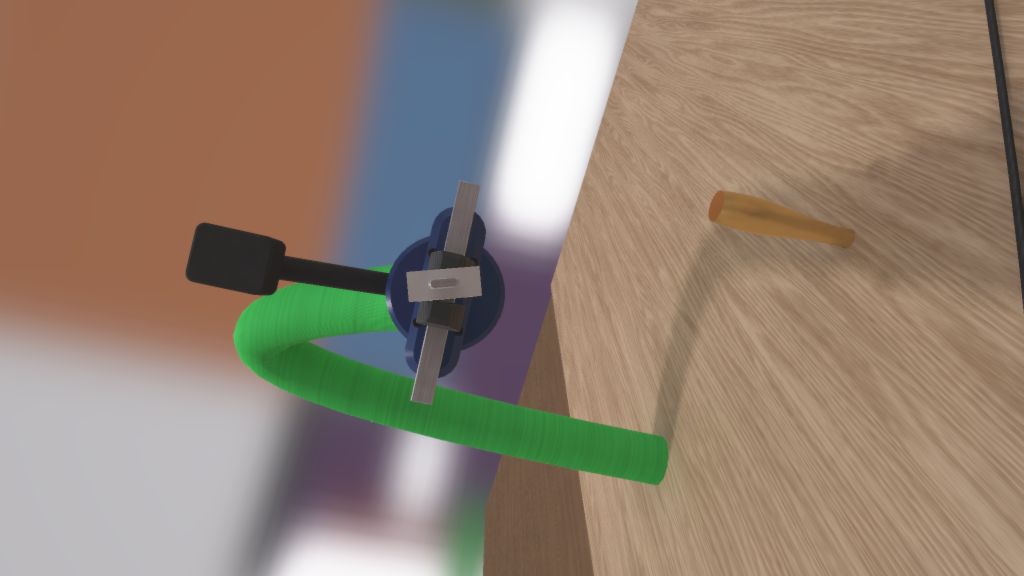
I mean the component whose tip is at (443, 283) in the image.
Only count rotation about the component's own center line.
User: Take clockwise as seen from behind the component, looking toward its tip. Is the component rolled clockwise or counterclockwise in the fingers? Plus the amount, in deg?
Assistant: clockwise, 17°

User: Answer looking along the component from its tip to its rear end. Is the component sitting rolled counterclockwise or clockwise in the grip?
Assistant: counterclockwise

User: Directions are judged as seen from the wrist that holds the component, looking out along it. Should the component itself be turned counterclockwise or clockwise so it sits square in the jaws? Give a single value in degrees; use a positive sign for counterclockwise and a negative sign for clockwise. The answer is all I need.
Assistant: 17
